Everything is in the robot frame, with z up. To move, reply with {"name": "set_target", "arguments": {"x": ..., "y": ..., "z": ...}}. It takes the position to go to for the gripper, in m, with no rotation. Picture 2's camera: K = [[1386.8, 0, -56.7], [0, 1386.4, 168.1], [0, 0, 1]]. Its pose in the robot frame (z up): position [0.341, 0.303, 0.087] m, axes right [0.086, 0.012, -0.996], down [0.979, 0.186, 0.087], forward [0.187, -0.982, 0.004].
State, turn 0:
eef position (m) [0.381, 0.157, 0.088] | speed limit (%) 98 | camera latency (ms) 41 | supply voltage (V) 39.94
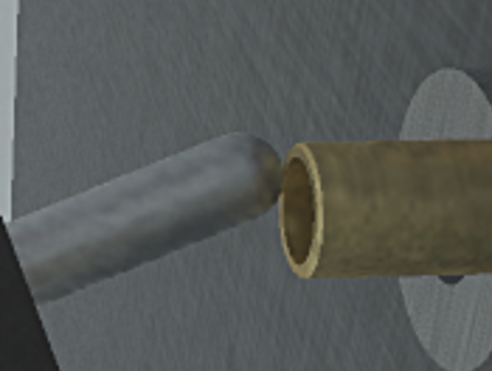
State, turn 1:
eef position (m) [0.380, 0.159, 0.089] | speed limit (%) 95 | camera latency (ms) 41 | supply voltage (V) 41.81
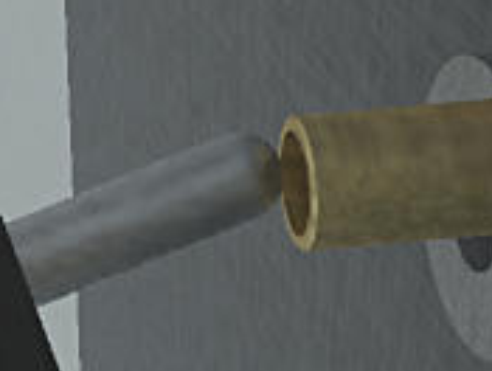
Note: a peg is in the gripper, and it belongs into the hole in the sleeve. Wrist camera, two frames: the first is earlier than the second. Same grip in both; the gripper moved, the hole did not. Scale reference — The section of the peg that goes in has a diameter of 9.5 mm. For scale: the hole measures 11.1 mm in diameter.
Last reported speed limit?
95%

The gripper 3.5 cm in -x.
{"name": "set_target", "arguments": {"x": 0.345, "y": 0.159, "z": 0.089}}

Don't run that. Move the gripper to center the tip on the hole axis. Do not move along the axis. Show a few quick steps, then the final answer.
Now at [0.380, 0.159, 0.089]
Move by [0.002, 0.004, 0.000]
x: 0.380 + 0.002 = 0.382
y: 0.159 + 0.004 = 0.163
z: 0.089 + 0.000 = 0.089
Answer: {"name": "set_target", "arguments": {"x": 0.382, "y": 0.163, "z": 0.089}}
